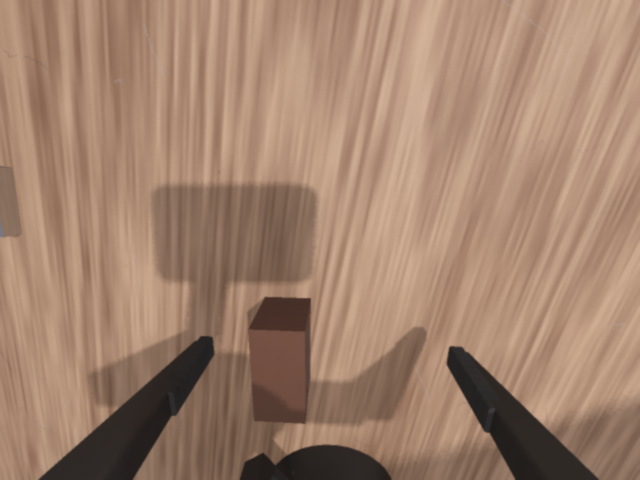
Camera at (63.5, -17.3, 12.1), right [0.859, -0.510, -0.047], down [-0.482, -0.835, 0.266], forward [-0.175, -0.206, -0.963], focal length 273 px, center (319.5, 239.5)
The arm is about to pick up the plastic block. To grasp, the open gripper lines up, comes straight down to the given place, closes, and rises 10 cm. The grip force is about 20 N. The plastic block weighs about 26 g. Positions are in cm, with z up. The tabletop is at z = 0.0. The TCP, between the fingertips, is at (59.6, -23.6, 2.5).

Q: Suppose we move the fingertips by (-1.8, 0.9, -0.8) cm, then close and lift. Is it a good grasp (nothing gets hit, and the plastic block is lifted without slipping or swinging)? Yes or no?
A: Yes

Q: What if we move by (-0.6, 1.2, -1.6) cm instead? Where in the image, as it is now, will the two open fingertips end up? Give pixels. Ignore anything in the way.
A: (203, 308) and (410, 316)
